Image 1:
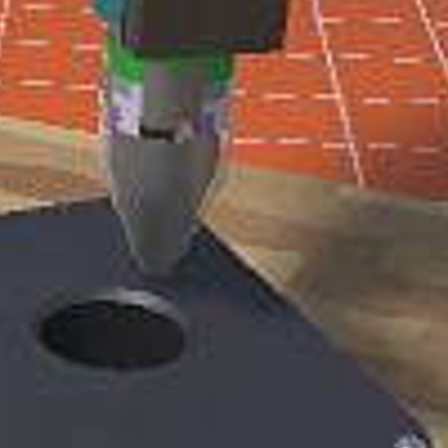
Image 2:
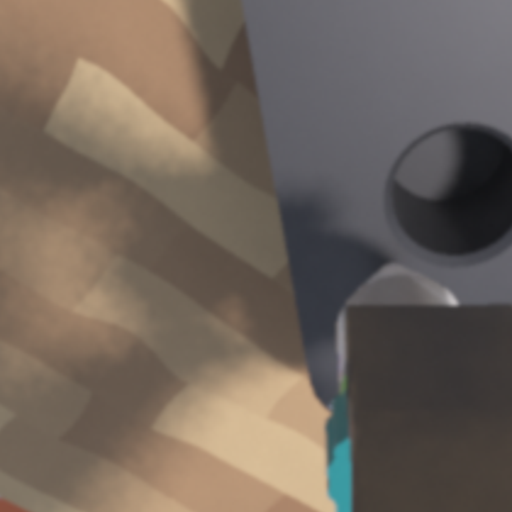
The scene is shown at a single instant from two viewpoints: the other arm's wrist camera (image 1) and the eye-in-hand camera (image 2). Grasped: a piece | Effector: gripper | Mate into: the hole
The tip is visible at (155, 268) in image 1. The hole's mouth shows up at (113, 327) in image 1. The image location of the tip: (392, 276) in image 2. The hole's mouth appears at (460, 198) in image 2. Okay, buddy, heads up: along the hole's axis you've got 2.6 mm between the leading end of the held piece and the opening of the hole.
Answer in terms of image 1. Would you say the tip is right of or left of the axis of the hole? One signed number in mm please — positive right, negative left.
6.4

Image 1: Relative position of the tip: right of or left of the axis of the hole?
Right

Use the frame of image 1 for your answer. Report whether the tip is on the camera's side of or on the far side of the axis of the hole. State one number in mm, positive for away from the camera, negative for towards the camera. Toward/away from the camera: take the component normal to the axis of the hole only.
17.0

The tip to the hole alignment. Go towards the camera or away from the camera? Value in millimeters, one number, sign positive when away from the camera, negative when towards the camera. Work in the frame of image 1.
-17.0
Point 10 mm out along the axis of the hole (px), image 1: (116, 274)
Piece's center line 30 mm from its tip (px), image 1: (166, 109)
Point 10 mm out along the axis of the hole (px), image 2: (467, 223)
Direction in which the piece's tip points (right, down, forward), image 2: [-0.05, -0.61, 0.79]
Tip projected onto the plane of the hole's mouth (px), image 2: (391, 270)
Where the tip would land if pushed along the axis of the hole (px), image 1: (154, 282)

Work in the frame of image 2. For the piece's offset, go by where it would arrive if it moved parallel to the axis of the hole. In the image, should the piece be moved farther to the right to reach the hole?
Yes

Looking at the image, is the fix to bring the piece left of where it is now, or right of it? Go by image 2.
The fix is to bring it right.
